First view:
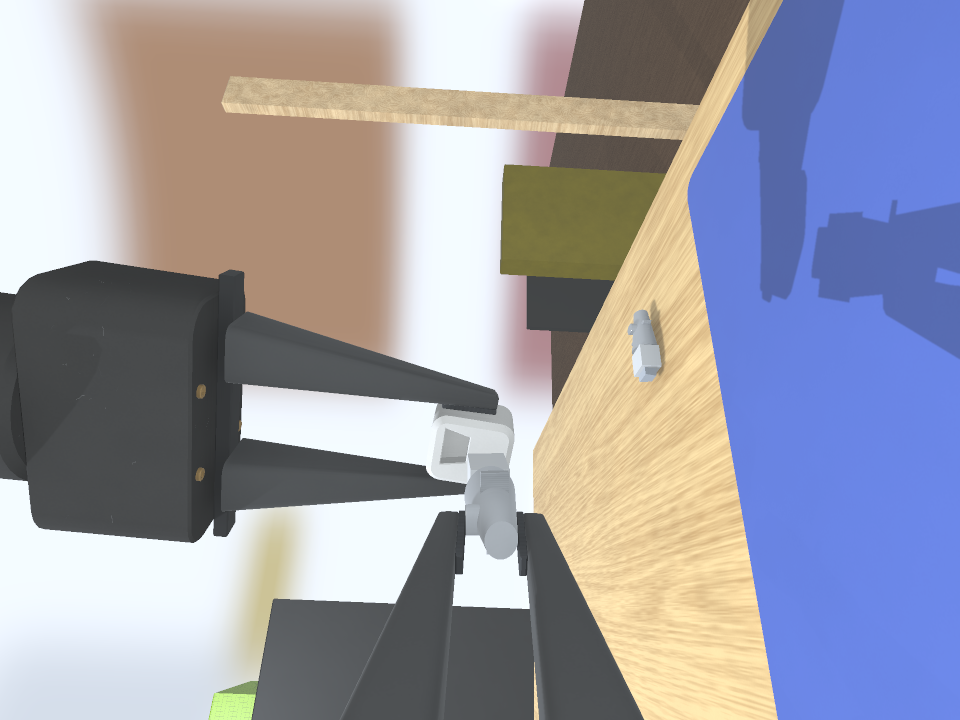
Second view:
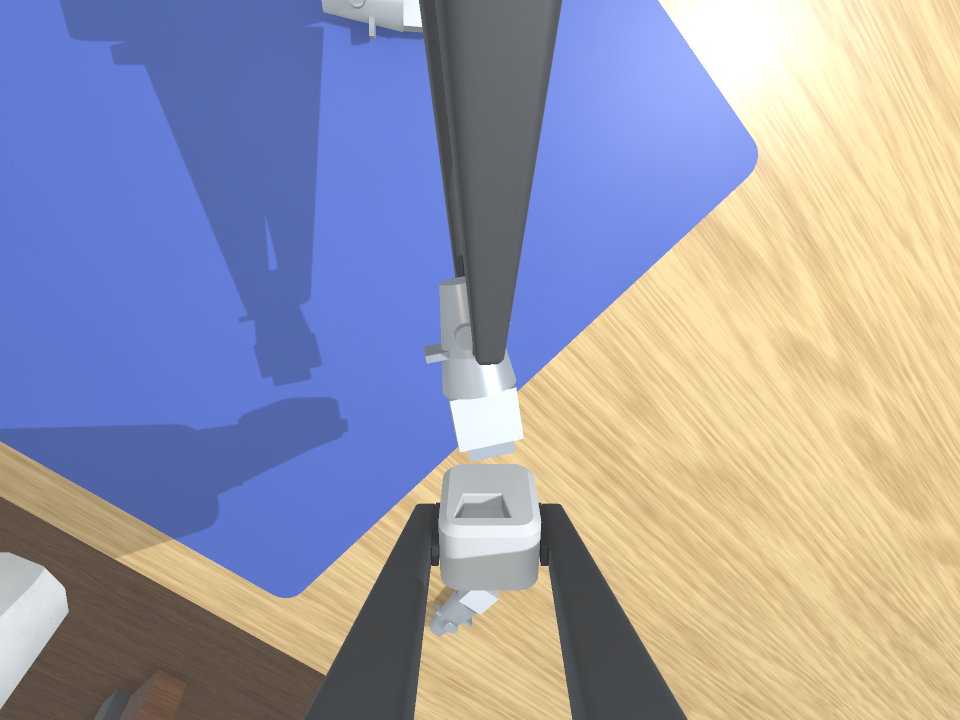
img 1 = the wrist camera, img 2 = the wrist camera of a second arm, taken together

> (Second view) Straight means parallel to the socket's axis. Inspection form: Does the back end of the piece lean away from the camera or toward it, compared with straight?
The back end leans 4° away from the camera.
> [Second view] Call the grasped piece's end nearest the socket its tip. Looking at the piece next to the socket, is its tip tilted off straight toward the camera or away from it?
Its tip is tilted off toward the camera.
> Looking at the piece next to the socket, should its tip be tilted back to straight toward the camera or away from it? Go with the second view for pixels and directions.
Its tip should be tilted back away from the camera.
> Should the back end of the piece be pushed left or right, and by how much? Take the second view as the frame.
Right, 9°
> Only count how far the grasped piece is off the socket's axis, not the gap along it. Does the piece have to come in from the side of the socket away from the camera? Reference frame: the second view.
Yes
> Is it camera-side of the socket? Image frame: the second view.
No.
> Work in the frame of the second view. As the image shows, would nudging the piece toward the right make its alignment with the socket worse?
Yes
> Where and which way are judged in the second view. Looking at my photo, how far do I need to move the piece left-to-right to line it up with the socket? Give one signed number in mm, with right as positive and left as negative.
-2 mm
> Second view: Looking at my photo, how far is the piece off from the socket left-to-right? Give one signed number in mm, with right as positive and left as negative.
+2 mm
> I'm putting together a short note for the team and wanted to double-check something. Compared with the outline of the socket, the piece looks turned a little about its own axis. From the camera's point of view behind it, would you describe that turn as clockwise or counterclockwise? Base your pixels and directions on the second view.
Counterclockwise
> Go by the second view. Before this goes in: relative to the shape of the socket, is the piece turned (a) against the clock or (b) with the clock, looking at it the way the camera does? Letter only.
a
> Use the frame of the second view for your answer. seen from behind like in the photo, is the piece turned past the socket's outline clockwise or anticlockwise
anticlockwise
